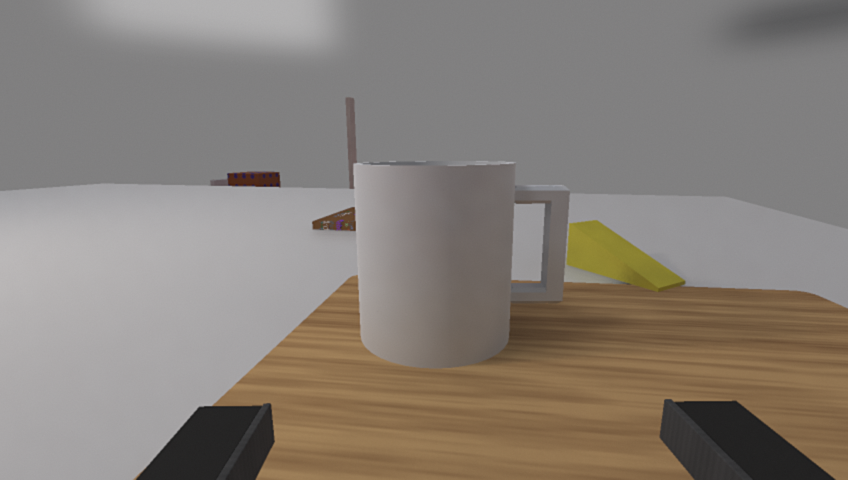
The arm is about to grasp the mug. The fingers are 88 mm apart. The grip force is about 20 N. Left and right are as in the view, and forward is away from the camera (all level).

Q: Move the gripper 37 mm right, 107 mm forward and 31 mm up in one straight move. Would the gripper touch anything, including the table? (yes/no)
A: yes
